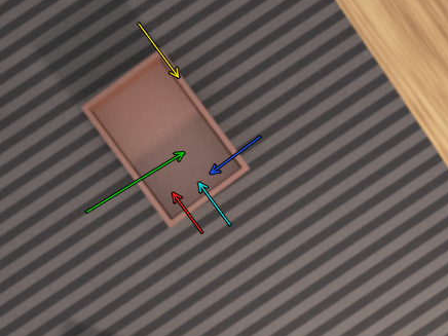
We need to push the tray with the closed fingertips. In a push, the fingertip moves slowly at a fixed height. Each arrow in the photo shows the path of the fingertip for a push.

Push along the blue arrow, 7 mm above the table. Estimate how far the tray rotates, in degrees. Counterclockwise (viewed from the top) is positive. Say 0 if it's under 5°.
-27

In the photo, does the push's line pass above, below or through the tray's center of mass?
Below it

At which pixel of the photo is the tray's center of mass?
(166, 139)

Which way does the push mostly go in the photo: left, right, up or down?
left

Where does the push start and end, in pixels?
From (260, 136) to (210, 173)
